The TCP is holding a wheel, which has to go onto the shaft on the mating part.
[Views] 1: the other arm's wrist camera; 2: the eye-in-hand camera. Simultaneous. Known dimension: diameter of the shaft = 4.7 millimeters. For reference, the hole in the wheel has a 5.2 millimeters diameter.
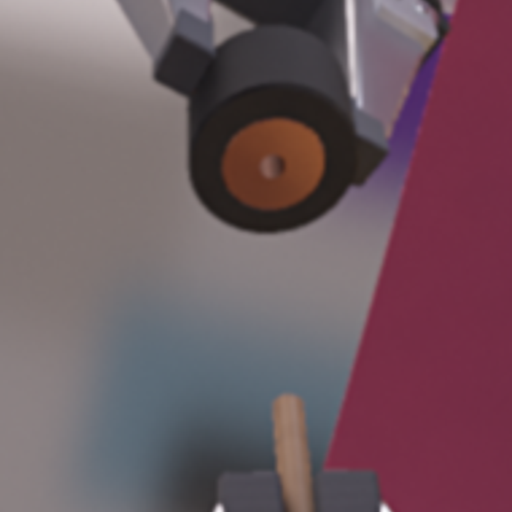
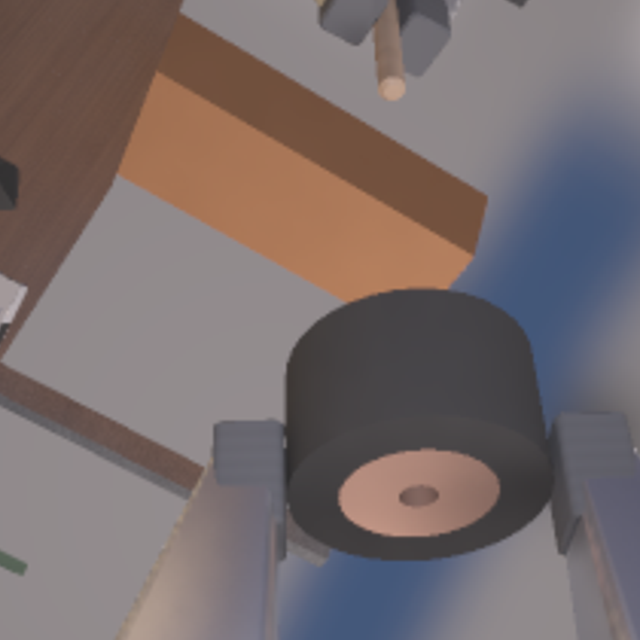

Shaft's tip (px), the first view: x=287, y=400
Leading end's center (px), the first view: x=273, y=166
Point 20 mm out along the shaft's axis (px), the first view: x=279, y=313
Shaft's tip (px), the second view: x=392, y=92
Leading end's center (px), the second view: x=407, y=370
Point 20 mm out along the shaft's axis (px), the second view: x=399, y=169
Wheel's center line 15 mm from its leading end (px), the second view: x=415, y=458
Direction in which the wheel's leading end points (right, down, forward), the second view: [0.00, -0.84, 0.55]
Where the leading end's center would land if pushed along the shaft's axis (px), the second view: x=382, y=91
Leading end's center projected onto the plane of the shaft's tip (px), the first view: x=296, y=403

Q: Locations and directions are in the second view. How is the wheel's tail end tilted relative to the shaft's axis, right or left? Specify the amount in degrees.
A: 0°

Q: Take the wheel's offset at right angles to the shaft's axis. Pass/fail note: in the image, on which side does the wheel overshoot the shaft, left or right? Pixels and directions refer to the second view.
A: Left

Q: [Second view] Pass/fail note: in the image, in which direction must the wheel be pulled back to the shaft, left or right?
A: Right
